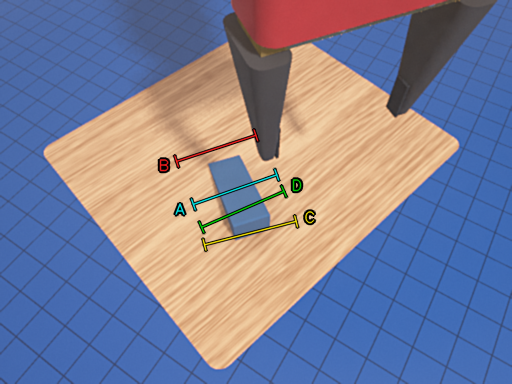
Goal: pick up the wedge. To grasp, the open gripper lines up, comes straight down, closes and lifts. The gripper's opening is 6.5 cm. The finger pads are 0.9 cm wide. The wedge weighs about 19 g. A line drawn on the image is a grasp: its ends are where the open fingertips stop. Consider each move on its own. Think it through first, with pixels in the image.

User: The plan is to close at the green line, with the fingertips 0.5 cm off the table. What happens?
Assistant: Open fingertips: (201, 227) and (283, 191)
Way in: clear.
The fingers overlap it by 1.2 cm from their tips.
Width at the pads: 2.6 cm
Once gripped, the pads press on it about 5° from head-on.
Weight: about 19 g
Center of mass: (240, 200), 0.6 cm horizontally from the middle of where it's gripped
The pads can hold that.
Answer: It's held firmly, and lifts cleanly.

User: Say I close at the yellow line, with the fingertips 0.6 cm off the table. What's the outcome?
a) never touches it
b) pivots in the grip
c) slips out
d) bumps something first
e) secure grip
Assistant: Open fingertips: (204, 244) and (296, 221)
Way in: clear.
The fingers overlap it by 1.4 cm from their tips.
Width at the pads: 2.5 cm
Once gripped, the pads press on it head-on.
Weight: about 19 g
Center of mass: (240, 200), 2.5 cm horizontally from the middle of where it's gripped
The pads can hold that.
Answer: e

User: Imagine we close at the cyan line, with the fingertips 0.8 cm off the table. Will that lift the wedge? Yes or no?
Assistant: Open fingertips: (193, 204) and (276, 174)
Way in: clear.
The fingers overlap it by 0.5 cm from their tips.
Width at the pads: 2.5 cm
Once gripped, the pads press on it head-on.
Weight: about 19 g
Center of mass: (240, 200), 1.0 cm horizontally from the middle of where it's gripped
The pads can hold that.
Answer: Yes
